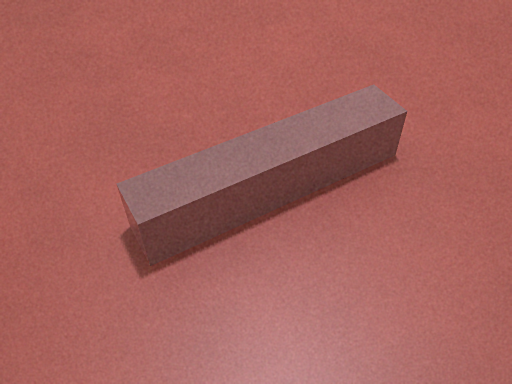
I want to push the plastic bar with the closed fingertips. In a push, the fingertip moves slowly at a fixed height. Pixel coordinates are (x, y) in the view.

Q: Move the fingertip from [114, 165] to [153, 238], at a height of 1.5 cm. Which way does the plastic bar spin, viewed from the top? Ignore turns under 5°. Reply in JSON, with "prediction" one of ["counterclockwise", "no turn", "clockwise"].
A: {"prediction": "counterclockwise"}
